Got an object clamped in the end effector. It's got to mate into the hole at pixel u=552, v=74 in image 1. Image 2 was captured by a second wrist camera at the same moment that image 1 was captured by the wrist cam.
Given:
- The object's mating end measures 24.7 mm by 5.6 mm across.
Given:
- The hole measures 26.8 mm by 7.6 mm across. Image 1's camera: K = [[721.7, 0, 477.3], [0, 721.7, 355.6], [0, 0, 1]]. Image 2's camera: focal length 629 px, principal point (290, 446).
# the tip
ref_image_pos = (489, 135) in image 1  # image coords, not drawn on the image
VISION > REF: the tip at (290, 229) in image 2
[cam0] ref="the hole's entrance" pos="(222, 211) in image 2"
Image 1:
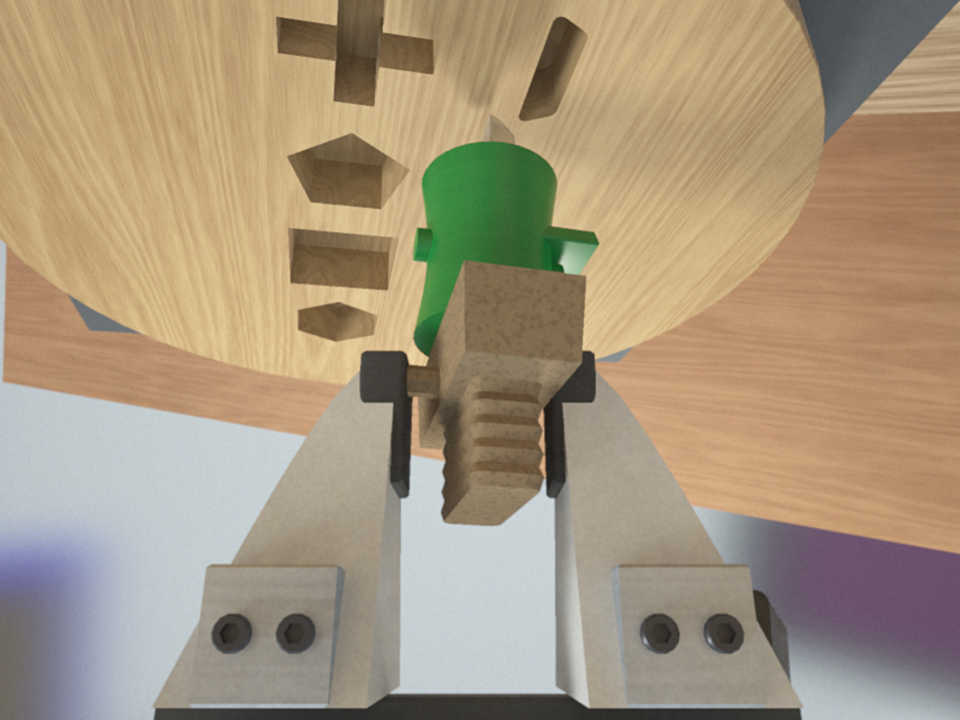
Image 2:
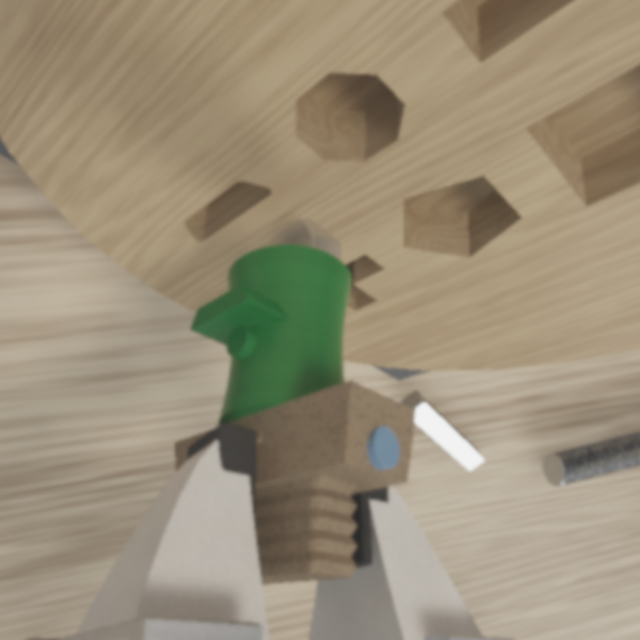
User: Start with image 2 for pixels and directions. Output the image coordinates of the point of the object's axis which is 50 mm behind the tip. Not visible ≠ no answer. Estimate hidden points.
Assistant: (284, 441)

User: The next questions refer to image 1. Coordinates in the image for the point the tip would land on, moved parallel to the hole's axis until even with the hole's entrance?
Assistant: (488, 113)

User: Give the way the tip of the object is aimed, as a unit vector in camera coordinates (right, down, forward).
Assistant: [0.01, -0.91, 0.42]

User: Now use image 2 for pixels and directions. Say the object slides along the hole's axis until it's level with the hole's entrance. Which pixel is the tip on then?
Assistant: (292, 208)

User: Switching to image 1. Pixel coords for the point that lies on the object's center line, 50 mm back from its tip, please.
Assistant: (488, 355)

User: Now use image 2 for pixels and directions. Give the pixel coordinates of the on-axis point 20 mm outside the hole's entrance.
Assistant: (214, 285)

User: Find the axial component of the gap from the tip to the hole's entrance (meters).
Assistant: 0.0056 m

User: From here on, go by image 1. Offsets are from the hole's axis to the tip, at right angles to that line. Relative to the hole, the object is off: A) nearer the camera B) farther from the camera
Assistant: B

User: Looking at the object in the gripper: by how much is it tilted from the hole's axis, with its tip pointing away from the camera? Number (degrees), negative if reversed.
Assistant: 1

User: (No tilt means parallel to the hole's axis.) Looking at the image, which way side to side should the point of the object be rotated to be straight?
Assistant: Left

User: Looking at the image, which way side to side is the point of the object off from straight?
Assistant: Right

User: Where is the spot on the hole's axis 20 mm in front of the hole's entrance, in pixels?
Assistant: (561, 155)

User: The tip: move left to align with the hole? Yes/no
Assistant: no

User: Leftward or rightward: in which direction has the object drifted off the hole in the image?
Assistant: Leftward

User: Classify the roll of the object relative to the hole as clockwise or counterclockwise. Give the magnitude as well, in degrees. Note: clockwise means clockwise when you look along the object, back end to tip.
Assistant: 0°

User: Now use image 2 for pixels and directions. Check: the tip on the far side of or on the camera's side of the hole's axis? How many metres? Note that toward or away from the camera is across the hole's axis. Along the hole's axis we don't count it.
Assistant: camera's side, 0.0036 m

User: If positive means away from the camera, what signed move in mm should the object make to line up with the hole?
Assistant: +3.6 mm
